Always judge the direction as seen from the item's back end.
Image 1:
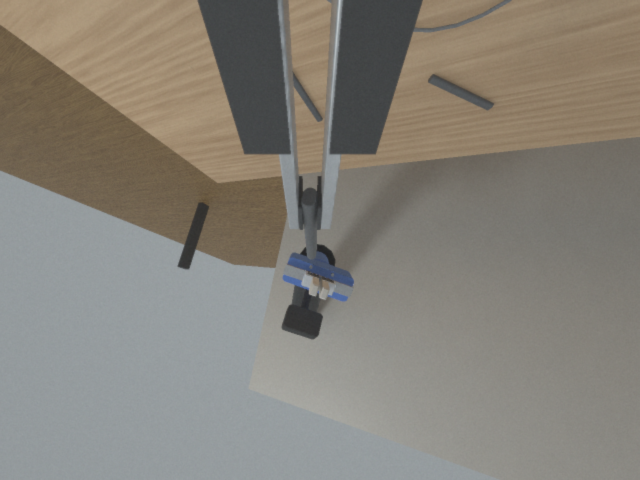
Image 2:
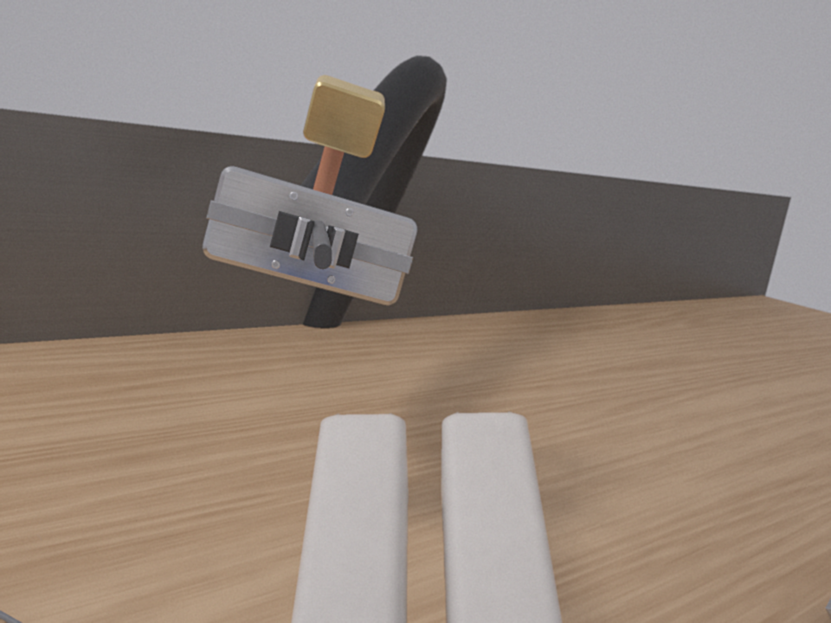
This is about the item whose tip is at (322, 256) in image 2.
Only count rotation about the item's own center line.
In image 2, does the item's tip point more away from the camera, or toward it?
Toward

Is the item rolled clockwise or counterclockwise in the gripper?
Clockwise

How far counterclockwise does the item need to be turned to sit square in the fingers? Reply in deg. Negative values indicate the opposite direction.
13
